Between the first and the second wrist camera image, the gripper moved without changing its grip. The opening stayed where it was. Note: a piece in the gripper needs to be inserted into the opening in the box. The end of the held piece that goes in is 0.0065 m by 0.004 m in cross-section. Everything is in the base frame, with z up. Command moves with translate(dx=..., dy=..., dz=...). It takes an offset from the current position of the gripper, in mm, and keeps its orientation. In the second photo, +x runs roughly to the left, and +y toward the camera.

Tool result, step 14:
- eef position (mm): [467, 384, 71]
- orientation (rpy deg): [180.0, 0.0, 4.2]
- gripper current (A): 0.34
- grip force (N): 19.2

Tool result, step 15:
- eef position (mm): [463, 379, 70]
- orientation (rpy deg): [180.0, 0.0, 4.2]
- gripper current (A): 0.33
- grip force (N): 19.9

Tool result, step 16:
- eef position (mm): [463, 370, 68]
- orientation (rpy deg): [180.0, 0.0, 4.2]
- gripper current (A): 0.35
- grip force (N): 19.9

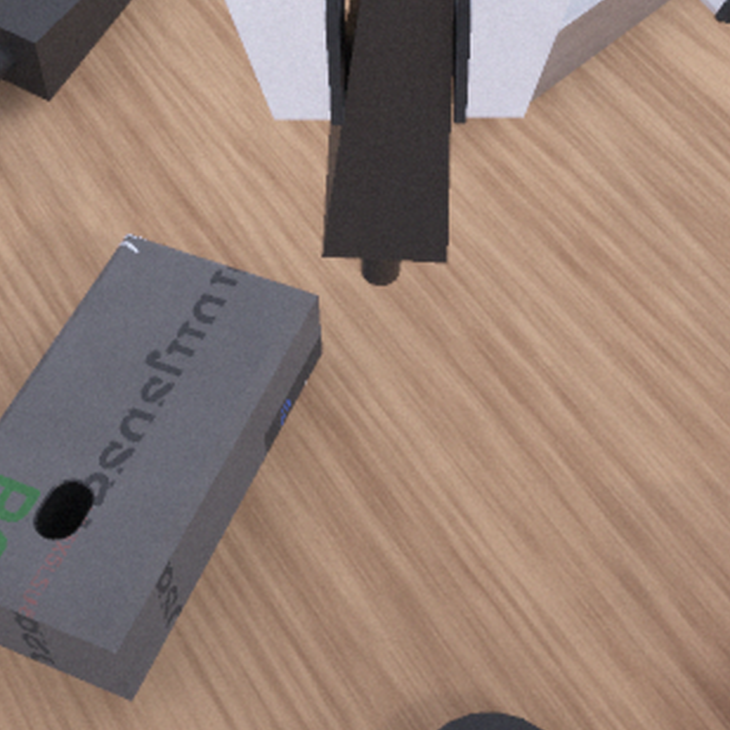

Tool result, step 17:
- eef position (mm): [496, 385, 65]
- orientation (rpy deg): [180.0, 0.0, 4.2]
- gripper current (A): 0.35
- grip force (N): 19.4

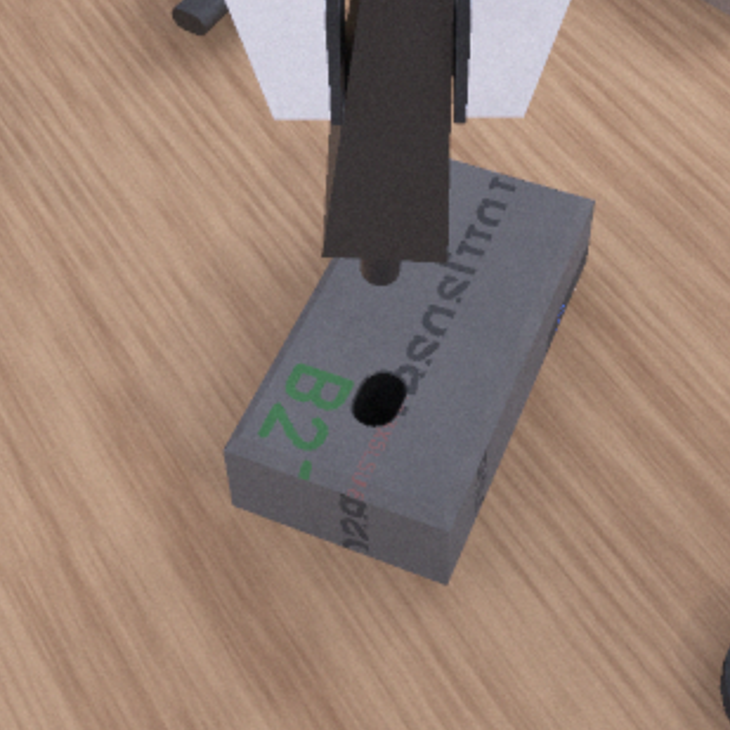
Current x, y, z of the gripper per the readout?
[496, 385, 65]

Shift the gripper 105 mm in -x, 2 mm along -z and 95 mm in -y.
translate(dx=-105, dy=-95, dz=-2)

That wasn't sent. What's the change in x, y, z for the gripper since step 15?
[33, 6, -5]
